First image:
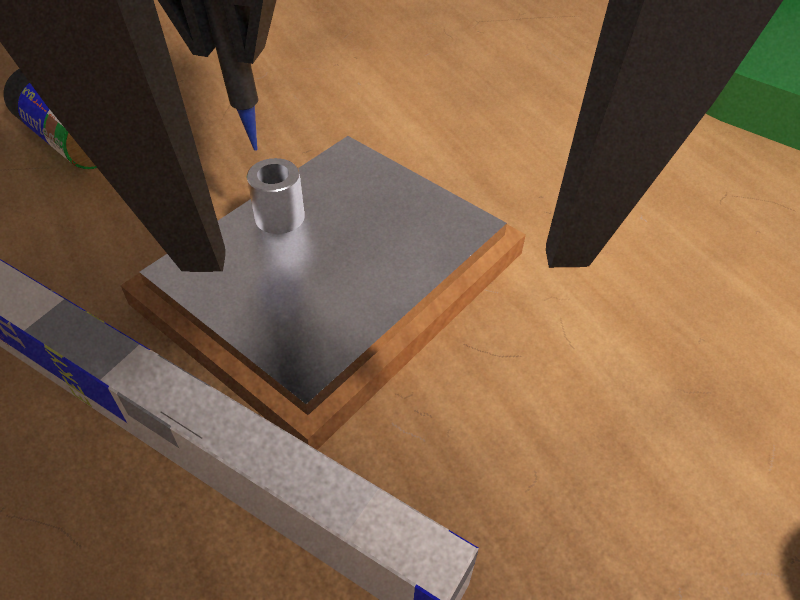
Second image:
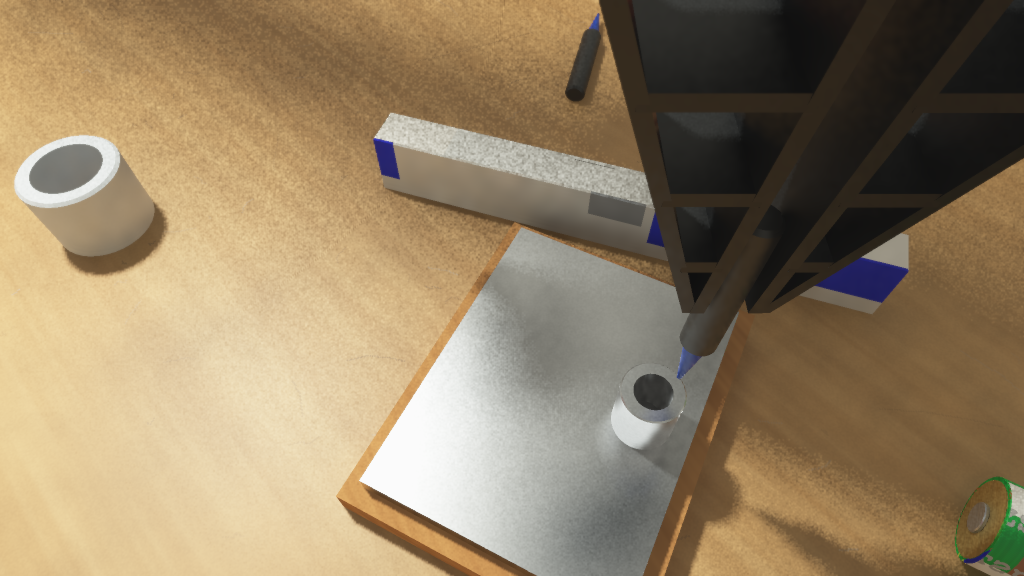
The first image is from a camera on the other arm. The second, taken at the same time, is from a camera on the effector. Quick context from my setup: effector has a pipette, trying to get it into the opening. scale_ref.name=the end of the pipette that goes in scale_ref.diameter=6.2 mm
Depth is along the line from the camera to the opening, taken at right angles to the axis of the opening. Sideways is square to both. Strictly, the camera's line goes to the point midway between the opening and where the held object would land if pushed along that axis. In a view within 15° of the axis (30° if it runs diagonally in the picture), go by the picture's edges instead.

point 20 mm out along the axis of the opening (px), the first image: [265, 124]
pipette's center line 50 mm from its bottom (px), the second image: [740, 259]
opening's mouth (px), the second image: [653, 391]
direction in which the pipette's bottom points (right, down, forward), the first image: [0.02, 0.64, 0.77]
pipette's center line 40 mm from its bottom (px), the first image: [229, 38]
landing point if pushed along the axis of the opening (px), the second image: [672, 392]
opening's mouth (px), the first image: [273, 173]
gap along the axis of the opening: 9 mm
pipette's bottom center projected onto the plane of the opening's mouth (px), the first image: [259, 171]
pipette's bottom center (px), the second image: [679, 377]
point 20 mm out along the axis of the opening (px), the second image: [667, 356]
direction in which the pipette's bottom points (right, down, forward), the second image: [-0.04, 0.58, 0.81]

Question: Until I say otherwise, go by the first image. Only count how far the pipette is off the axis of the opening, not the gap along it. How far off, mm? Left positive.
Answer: 4 mm

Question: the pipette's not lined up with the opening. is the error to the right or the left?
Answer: to the left
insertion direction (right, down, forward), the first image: [-0.02, 0.65, 0.76]

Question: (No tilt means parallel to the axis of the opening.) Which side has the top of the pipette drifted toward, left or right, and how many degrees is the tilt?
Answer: Left, 2.7°

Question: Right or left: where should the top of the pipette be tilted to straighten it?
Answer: right
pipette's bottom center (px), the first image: [255, 149]

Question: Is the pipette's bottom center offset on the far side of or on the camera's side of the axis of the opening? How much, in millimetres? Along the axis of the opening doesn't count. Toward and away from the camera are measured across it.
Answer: far side, 2 mm

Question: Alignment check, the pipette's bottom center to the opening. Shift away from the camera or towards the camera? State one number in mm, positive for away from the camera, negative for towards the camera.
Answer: -2

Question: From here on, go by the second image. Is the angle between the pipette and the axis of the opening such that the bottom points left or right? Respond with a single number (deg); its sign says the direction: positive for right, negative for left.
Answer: -1.5

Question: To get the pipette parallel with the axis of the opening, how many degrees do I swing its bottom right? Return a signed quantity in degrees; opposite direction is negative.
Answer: 1.5
